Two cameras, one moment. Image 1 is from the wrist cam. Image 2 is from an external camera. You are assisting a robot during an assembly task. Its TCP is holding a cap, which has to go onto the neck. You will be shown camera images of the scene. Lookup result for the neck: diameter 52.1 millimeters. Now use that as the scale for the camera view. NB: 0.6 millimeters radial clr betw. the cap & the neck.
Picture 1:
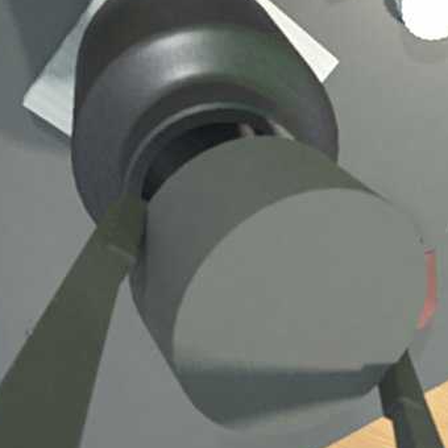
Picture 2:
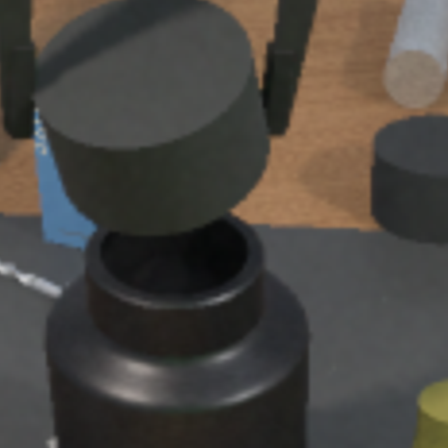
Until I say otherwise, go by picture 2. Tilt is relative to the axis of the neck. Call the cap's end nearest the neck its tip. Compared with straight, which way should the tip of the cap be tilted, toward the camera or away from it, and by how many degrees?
Toward the camera, 10°
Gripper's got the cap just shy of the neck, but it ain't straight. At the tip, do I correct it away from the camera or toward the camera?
Toward
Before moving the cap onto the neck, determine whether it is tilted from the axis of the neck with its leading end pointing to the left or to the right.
right
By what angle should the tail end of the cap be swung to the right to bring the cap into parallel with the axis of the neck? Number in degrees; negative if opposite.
9
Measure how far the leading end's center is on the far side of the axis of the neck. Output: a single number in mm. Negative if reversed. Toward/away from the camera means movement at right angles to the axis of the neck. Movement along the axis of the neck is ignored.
-1.4
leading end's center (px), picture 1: (248, 255)
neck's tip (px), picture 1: (221, 199)
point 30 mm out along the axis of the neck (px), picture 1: (238, 252)
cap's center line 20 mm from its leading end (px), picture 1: (284, 295)
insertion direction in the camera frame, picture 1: [-0.19, -0.54, 0.82]
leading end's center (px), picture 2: (165, 158)
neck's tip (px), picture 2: (174, 250)
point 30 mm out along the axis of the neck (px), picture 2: (171, 159)
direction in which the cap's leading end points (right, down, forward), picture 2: [0.10, 0.51, 0.85]
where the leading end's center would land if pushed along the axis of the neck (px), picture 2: (169, 253)
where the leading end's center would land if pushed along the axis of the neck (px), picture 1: (229, 199)
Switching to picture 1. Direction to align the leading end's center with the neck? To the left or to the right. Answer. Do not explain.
left
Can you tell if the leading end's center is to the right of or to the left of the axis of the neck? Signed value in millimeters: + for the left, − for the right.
-2.0
